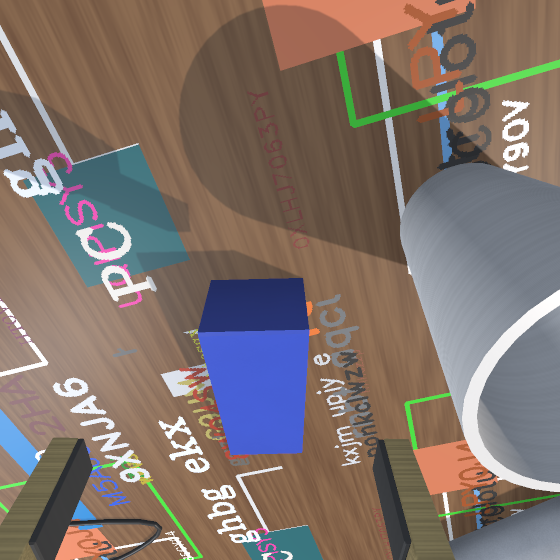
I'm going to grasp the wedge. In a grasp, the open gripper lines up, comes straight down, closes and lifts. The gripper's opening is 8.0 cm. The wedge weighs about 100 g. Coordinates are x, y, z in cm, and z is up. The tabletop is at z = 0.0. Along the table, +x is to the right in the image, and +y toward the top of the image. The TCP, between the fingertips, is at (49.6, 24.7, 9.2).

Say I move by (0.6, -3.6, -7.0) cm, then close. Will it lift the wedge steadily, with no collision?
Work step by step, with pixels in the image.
Open fingertips: (175, 375) and (347, 376)
Their height above the table: 2.3 cm
Way in: clear.
The fingers overlap it by 0.8 cm from their tips.
Width at the pads: 4.2 cm
Once gripped, the pads press on it head-on.
Weight: about 100 g
Center of mass: (260, 368), 0.4 cm horizontally from the middle of where it's gripped
The pads can hold that.
Answer: Yes
